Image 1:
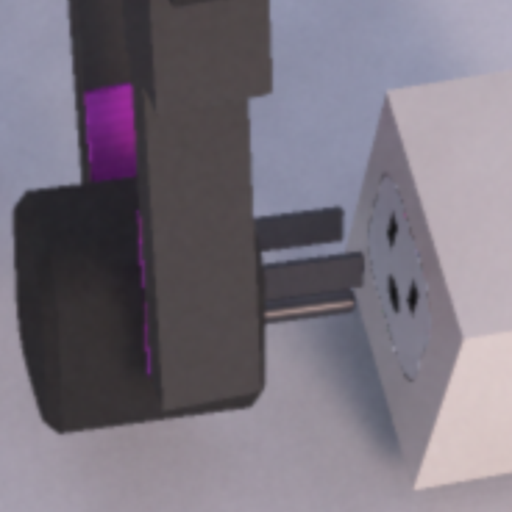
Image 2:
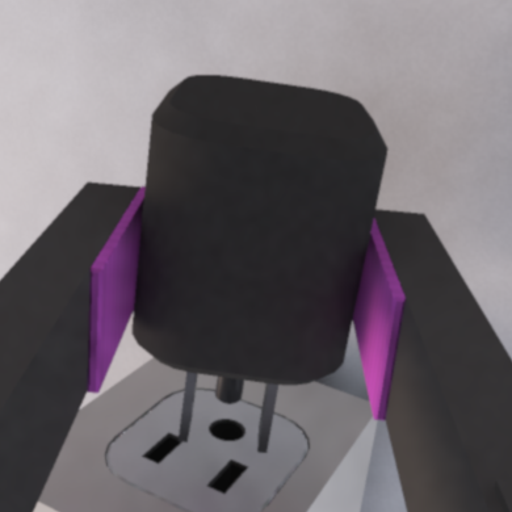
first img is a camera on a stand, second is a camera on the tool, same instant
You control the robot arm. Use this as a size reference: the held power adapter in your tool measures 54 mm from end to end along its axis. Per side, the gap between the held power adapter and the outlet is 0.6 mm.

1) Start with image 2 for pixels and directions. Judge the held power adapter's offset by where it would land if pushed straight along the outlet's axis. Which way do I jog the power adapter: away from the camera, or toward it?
away
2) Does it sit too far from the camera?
No.
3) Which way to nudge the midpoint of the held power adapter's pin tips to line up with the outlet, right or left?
Left
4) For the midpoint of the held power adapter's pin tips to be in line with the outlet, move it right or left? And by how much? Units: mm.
2 mm left
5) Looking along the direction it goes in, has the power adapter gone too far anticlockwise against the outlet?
Yes
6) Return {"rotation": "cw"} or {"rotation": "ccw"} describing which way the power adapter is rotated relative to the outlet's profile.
{"rotation": "ccw"}
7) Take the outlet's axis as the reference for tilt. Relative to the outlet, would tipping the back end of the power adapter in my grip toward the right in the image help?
No
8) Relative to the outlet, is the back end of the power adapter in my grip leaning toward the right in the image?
Yes
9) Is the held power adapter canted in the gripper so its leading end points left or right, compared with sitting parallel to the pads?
Left
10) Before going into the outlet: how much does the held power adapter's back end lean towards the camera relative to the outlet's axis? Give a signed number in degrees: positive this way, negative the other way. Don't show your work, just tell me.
+1.3
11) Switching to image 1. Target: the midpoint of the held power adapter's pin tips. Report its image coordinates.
(352, 270)
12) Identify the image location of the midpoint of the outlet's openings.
(398, 278)
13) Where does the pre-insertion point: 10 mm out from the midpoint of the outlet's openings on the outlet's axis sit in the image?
(339, 288)
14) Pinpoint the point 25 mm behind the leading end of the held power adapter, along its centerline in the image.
(204, 290)
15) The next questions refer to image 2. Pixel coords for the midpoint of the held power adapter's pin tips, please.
(225, 417)
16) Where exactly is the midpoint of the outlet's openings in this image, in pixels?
(210, 446)
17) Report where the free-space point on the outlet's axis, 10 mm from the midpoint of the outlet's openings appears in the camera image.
(216, 396)
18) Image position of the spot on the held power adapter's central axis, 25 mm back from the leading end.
(245, 285)
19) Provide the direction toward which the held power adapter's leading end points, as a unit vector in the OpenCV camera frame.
[-0.14, 0.93, 0.35]
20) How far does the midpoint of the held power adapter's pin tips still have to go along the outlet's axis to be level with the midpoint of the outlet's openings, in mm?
7 mm
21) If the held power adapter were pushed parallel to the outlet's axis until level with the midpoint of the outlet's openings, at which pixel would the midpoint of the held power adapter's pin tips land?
(221, 453)
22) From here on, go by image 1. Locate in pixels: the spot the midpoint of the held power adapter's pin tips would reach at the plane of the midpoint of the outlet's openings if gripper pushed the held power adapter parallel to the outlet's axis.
(394, 263)
